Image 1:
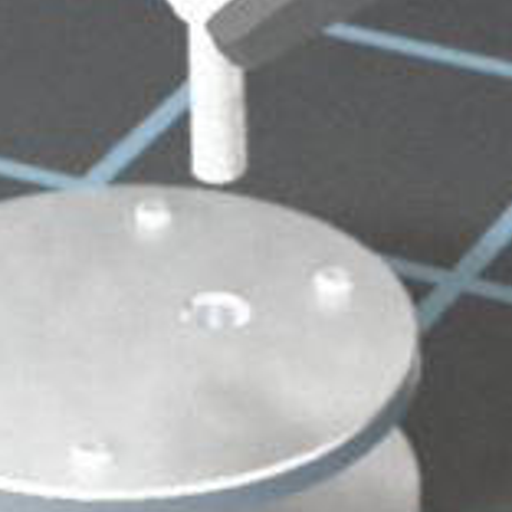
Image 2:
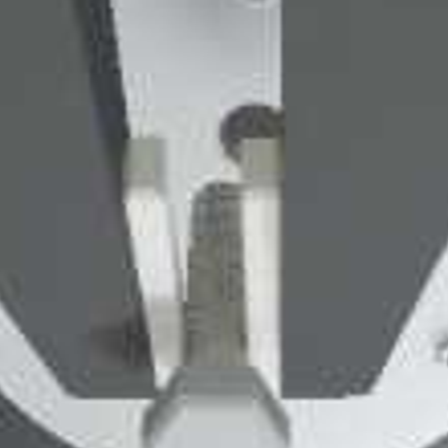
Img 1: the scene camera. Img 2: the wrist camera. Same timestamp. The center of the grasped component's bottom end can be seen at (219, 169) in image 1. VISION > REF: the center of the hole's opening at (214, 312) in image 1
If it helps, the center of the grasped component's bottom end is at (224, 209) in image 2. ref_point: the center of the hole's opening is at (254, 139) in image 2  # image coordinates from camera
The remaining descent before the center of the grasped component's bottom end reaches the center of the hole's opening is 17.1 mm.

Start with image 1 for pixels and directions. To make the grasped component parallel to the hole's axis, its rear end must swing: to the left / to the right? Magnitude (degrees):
0°
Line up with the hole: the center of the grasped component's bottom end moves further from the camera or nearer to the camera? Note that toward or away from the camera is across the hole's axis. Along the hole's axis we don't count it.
nearer
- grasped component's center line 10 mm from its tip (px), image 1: (218, 93)
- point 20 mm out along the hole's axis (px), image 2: (253, 247)
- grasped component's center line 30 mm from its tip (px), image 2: (216, 416)
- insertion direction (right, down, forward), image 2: [-0.01, -0.70, 0.71]
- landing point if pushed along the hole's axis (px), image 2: (227, 119)
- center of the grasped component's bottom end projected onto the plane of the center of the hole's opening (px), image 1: (221, 298)
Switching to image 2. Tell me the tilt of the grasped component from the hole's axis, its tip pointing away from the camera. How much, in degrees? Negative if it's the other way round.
0
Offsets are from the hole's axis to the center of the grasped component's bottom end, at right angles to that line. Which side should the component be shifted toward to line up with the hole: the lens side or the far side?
the far side
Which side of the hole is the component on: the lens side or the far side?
the lens side
